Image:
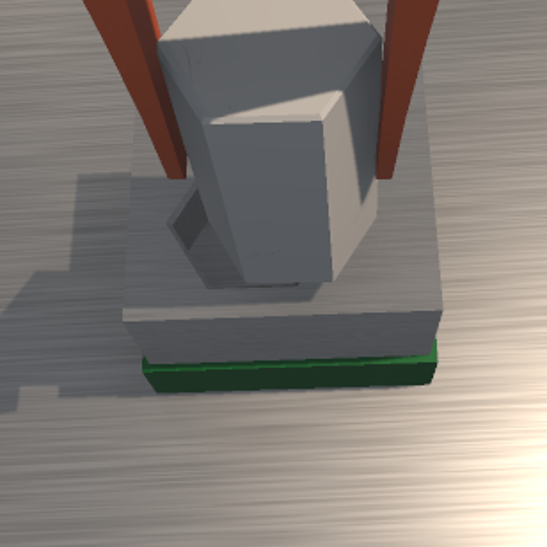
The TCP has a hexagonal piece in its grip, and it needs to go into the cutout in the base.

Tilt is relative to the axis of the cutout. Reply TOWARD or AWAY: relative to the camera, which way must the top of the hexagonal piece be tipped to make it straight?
TOWARD
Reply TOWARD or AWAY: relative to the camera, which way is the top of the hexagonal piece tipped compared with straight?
AWAY
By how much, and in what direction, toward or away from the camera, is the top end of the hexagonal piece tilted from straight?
2.9° away from the camera
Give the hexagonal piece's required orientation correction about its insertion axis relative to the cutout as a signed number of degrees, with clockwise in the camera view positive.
-2.3°
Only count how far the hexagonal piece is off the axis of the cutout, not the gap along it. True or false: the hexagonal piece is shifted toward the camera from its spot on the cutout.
True
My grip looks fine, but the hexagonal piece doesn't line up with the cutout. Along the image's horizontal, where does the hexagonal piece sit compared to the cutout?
To the right of it.
